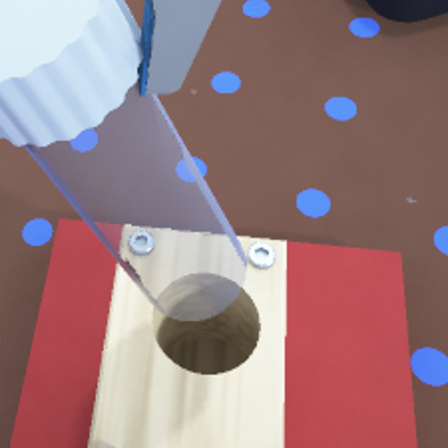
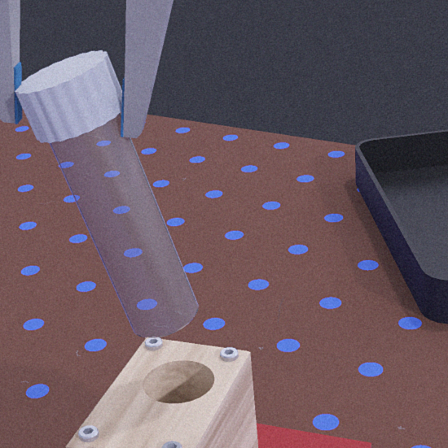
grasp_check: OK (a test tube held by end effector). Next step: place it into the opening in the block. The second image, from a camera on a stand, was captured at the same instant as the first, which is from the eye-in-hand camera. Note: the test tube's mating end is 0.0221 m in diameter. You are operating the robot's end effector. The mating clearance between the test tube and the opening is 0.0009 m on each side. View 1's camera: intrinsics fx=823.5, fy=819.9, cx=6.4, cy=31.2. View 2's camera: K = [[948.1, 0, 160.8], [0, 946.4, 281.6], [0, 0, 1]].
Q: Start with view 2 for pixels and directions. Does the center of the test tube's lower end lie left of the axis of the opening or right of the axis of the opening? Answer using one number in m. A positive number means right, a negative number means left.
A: -0.0012
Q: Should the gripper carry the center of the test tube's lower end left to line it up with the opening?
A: no
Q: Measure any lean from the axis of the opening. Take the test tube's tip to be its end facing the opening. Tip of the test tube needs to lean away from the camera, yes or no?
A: Yes
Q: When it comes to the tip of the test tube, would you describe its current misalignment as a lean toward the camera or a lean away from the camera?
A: Toward
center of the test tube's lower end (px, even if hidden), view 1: (193, 270)
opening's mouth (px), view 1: (205, 321)
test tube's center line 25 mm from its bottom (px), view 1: (153, 211)
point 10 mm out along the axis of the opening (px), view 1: (203, 301)
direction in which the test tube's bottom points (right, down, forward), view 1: [0.44, 0.62, 0.64]
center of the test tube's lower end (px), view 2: (166, 319)
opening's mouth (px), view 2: (178, 381)
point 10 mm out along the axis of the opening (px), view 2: (175, 356)
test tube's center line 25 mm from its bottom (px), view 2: (138, 252)
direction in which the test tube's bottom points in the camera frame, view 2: [0.35, 0.83, 0.44]
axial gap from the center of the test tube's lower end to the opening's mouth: 0.0241 m
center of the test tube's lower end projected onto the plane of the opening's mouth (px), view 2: (174, 381)
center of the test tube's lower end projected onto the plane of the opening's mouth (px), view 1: (199, 321)
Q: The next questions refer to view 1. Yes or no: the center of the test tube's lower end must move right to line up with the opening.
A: yes
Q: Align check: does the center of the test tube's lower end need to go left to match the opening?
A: no
